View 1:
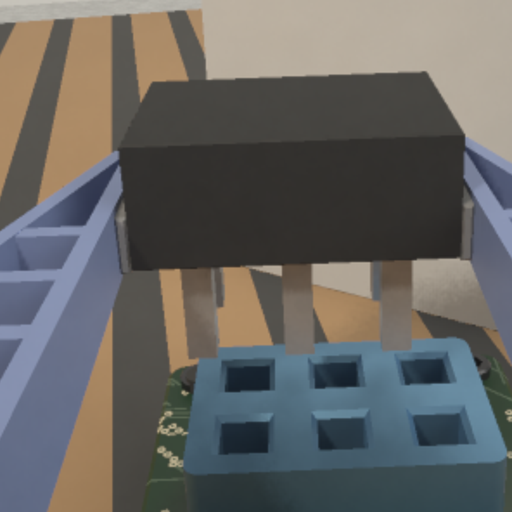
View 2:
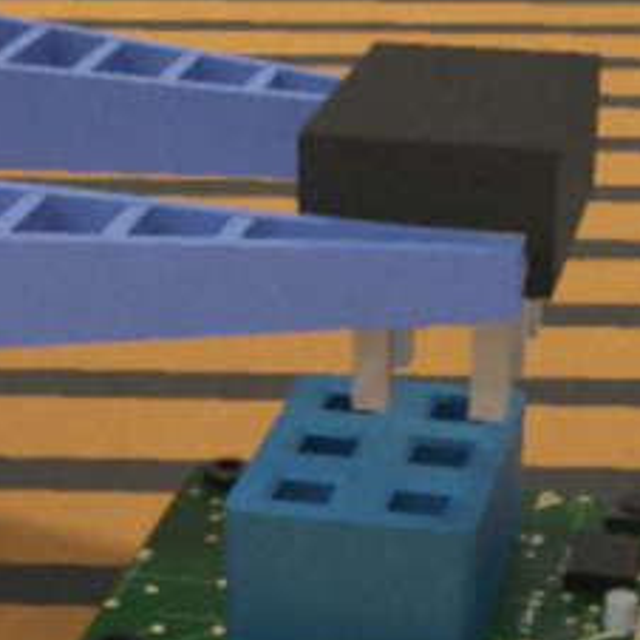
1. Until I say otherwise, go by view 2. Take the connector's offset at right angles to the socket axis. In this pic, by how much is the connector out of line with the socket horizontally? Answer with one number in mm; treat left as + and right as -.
-7.0 mm
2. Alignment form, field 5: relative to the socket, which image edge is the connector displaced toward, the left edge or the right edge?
Right edge
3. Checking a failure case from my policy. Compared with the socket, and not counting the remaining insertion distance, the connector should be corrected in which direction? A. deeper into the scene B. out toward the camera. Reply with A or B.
B
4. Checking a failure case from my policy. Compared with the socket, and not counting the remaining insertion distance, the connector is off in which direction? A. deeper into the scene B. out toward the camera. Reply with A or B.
A
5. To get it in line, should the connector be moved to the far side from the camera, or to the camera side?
To the camera side, 3.7 mm.
